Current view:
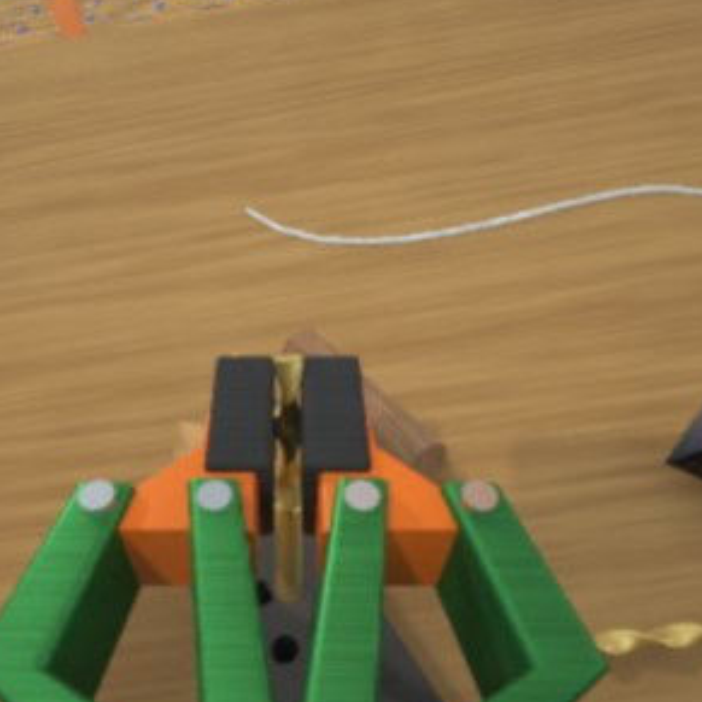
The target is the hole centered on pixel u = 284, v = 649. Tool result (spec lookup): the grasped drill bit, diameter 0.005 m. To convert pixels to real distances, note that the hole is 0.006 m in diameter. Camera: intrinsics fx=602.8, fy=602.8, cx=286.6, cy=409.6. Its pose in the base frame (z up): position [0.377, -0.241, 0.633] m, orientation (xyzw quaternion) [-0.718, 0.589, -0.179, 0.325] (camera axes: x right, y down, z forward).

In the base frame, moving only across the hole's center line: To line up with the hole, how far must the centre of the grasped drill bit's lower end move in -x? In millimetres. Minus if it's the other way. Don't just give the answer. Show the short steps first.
Move right ≈ -4.1 mm, along [0.50, -0.87, 0.00]
Move away from the camera ≈ -8.9 mm, along [0.87, 0.50, 0.00]
x: -4.1 × 0.5 + -8.9 × 0.87 = -9.8 mm
Final answer: 9.8
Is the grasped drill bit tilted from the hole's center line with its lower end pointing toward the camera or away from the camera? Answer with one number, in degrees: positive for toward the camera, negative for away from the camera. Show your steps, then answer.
Lower end at (288, 593)
50 mm back along its center line: (288, 388)
If it were straight, that would be at (247, 440)
The difference has a component of 47.0 px away from the camera
At about 4.64 px/mm, that's 47.0 / 4.64 = 10.1 mm
Its top leans asin(10.1 / 50) = 12° that way, so its lower end points toward the camera
Final answer: 12
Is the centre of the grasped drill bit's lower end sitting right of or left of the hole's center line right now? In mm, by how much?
4.1 mm right
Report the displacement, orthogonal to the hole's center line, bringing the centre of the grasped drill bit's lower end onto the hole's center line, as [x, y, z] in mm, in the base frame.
[-9.8, -0.9, 0.0]
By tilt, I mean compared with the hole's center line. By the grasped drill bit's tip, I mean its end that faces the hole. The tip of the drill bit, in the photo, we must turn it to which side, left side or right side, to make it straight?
right
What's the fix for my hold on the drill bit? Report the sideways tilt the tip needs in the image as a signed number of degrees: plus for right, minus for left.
10°
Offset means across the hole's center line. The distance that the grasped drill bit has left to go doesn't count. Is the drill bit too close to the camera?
No.
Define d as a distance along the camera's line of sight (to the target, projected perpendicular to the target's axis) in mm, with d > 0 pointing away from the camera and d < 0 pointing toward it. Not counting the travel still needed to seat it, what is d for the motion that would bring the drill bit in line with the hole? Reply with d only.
-8.9
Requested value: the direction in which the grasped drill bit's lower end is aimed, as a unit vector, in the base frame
[-0.27, 0.05, -0.96]
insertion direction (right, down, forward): [0.13, 0.68, 0.72]
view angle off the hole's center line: 23°
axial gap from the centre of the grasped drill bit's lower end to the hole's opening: 4.6 mm
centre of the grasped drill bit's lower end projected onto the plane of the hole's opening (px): (291, 603)
